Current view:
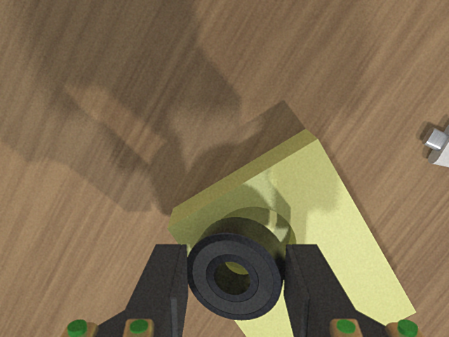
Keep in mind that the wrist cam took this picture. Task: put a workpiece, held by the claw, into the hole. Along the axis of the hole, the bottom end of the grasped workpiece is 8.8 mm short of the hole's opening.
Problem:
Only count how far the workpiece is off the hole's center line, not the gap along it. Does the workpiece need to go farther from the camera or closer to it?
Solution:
Farther from the camera, by 1 mm.

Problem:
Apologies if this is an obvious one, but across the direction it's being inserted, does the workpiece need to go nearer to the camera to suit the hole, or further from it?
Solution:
further

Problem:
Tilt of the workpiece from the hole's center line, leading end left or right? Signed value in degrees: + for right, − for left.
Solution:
16

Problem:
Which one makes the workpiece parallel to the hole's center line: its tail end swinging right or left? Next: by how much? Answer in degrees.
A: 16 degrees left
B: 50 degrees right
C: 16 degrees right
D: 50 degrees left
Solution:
C

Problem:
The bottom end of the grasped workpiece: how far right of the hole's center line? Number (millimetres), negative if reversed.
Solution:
-5

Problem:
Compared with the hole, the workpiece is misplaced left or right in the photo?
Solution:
Left

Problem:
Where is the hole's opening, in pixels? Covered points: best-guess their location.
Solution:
(252, 248)

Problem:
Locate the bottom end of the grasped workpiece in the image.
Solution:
(240, 259)

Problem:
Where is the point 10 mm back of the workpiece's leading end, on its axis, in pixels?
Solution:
(234, 273)

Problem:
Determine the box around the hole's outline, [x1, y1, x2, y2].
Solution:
[207, 206, 296, 286]

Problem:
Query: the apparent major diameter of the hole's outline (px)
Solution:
89 px

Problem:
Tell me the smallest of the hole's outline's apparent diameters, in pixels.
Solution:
80 px

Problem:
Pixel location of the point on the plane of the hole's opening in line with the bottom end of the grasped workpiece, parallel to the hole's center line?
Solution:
(239, 248)

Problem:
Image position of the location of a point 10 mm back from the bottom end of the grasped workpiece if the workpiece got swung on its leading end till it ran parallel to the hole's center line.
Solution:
(242, 273)
